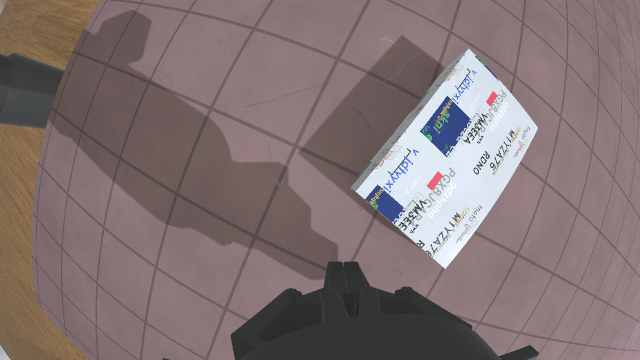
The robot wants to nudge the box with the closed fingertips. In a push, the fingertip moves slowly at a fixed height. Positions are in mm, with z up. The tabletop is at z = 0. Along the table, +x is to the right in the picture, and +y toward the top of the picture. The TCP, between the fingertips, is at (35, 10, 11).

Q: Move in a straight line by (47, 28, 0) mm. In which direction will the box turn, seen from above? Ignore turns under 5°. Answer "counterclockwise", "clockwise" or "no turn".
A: counterclockwise

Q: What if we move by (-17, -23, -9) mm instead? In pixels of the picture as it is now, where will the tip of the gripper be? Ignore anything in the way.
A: (312, 308)

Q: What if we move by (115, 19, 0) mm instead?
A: (520, 234)

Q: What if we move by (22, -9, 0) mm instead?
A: (382, 292)
